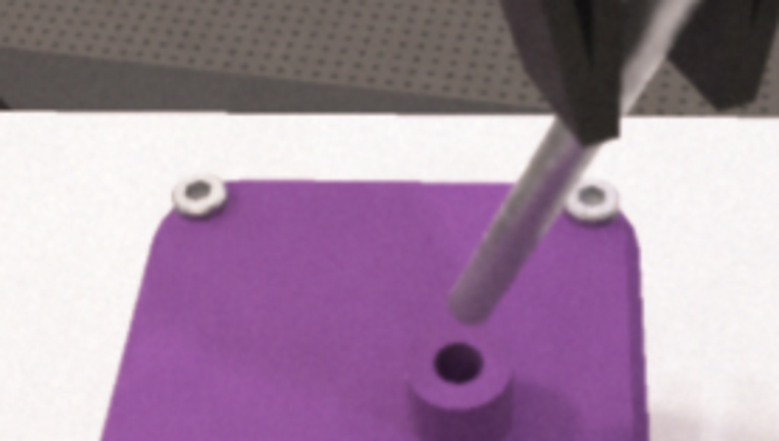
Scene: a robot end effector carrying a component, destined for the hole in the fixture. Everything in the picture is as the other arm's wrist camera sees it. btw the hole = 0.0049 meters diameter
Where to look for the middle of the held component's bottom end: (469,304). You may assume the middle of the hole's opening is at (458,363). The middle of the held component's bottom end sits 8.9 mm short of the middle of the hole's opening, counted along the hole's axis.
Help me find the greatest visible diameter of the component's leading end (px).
47 px
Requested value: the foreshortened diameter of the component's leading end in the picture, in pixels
39 px
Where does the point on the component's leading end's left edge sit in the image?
(447,302)
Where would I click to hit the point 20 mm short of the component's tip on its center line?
(538,195)
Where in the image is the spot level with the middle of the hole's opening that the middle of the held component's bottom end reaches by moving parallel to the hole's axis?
(472,360)
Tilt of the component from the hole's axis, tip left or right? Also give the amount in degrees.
Left, 17 degrees
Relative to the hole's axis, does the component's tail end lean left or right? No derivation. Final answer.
Right
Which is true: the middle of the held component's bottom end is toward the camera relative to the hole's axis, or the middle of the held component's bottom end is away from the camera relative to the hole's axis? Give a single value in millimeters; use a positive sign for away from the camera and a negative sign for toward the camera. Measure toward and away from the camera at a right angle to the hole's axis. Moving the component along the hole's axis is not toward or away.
+0.3
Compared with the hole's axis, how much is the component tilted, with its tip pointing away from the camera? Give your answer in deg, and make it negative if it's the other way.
+11
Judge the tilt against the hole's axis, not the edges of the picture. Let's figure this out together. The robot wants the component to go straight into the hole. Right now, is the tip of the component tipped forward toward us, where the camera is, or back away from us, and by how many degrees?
Back away from us, 11 degrees.
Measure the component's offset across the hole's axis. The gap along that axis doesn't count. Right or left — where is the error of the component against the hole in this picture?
Right
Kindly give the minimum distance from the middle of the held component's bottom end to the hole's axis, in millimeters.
1.4 mm
